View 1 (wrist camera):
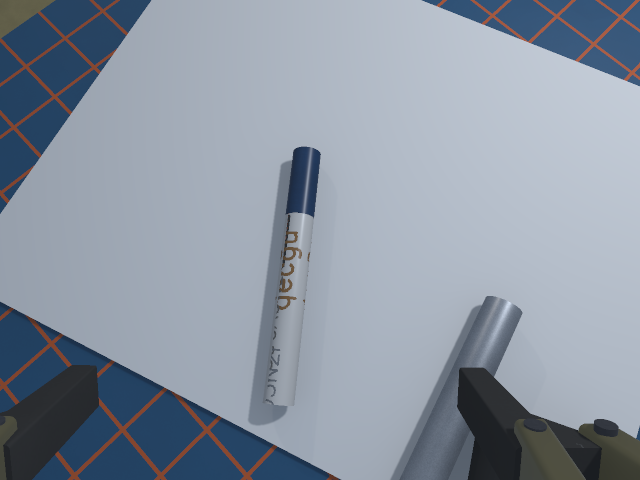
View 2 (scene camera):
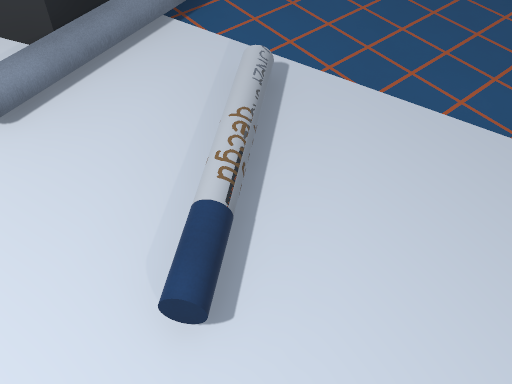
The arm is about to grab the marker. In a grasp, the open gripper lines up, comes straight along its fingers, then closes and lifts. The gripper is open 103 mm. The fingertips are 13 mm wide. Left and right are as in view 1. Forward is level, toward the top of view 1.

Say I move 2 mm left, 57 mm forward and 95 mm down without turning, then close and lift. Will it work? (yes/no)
no

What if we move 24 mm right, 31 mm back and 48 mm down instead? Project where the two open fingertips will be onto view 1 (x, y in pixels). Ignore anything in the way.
(209, 473) and (492, 475)

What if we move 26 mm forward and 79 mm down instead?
(179, 324) and (404, 326)

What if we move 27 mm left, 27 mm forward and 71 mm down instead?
(113, 319) and (346, 321)

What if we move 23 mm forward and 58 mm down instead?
(164, 326) and (413, 327)

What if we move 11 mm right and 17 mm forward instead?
(144, 325) and (491, 327)

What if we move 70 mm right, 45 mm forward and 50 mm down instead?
(334, 271) and (583, 273)
